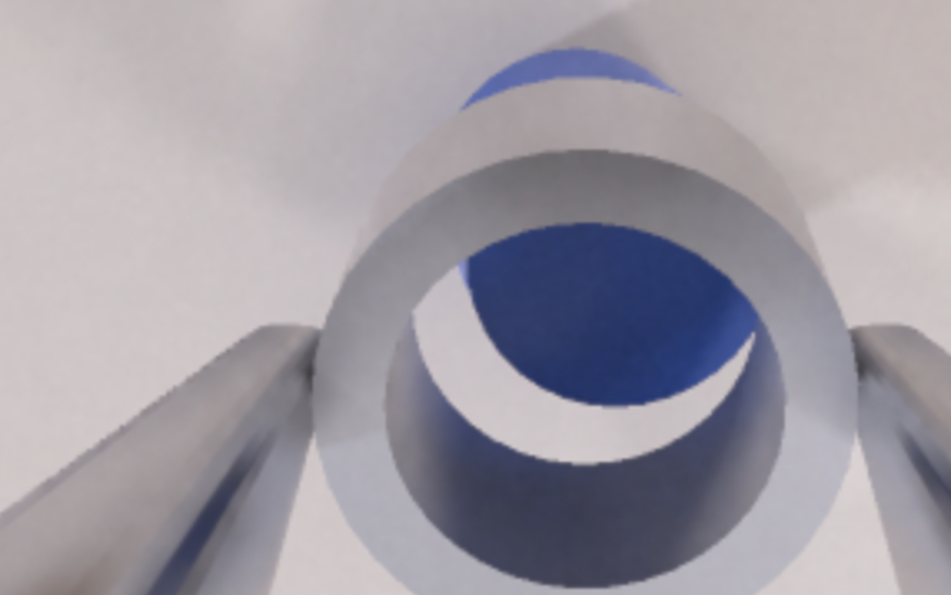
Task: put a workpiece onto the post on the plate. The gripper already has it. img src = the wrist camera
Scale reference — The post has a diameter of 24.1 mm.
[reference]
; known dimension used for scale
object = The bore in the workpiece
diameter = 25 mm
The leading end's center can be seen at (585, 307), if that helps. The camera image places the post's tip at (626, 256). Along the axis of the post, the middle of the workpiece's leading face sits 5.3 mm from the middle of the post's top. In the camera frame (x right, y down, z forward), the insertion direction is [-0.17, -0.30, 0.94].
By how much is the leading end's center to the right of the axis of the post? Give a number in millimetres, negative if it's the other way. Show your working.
Leading end at (585, 307), post at (626, 256)
Gap along the axis ≈ 5.3 mm
Pushed straight on, it lands at (573, 287)
Its miss has a component of 53.1 px left
Scale that way ≈ 13.12 px/mm
Offset = 53.1 / 13.12 = 4.0 mm
Answer: -4.0

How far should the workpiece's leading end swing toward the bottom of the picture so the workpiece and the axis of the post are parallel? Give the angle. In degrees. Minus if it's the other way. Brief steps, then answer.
Leading end at (585, 307)
10 mm back along its center line: (585, 361)
If it were straight, that would be at (611, 350)
The difference has a component of 9.8 px toward the bottom of the picture
At about 14.2 px/mm, that's 9.8 / 14.2 = 0.7 mm
Its rear end leans asin(0.7 / 10) = 4° that way, so its leading end points toward the top of the picture
Answer: 4

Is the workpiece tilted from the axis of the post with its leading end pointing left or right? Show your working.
Leading end at (585, 307)
10 mm back along its center line: (585, 361)
If it were straight, that would be at (611, 350)
The difference has a component of 25.3 px left
At about 14.77 px/mm, that's 25.3 / 14.77 = 1.7 mm
Its rear end leans asin(1.7 / 10) = 10° that way, so its leading end points right
Answer: right

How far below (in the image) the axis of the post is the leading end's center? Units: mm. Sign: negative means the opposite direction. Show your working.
Leading end at (585, 307), post at (626, 256)
Gap along the axis ≈ 5.3 mm
Pushed straight on, it lands at (573, 287)
Its miss has a component of 28.4 px toward the bottom of the picture
Scale that way ≈ 12.82 px/mm
Offset = 28.4 / 12.82 = 2.2 mm
Answer: 2.2

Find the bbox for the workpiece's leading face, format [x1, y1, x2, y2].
[350, 77, 819, 516]

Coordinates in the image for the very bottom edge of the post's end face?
(625, 406)

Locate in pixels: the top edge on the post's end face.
(627, 97)

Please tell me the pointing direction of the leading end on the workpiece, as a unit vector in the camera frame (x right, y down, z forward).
[0.00, -0.37, 0.93]

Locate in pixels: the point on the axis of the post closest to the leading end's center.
(640, 275)
